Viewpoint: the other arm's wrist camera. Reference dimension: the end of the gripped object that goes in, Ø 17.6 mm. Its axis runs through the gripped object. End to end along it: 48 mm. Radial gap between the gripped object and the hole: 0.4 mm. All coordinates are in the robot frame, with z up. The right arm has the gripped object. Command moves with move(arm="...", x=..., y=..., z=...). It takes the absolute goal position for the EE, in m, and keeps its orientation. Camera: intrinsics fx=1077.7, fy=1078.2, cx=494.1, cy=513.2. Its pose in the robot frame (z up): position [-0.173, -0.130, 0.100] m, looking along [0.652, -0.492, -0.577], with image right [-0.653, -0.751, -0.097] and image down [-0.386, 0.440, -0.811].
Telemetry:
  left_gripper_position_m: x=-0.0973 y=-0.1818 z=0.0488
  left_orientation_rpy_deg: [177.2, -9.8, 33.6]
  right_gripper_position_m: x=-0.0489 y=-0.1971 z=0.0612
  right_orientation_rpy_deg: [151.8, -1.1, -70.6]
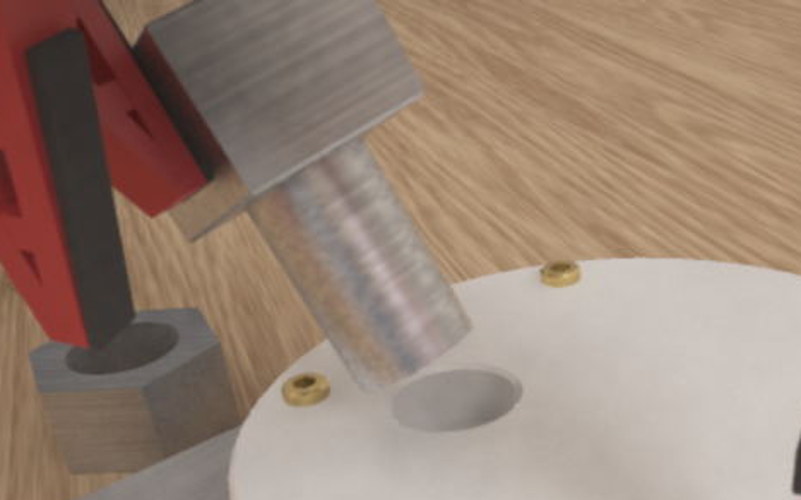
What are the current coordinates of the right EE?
x=-0.0489 y=-0.1971 z=0.0612
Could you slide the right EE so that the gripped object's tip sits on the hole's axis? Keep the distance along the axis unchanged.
move(arm="right", x=-0.0478, y=-0.2029, z=0.0612)
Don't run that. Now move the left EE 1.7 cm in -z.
move(arm="left", x=-0.0973, y=-0.1818, z=0.0318)
